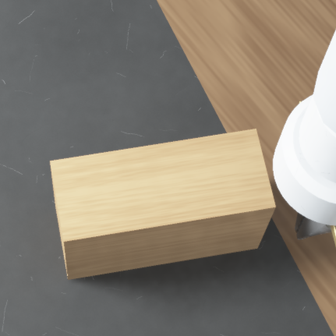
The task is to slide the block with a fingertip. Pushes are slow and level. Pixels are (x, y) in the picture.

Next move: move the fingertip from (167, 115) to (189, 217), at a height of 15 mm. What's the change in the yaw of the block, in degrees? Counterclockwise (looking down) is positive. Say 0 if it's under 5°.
-35

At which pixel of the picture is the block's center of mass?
(158, 206)

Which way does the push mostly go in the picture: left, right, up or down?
down
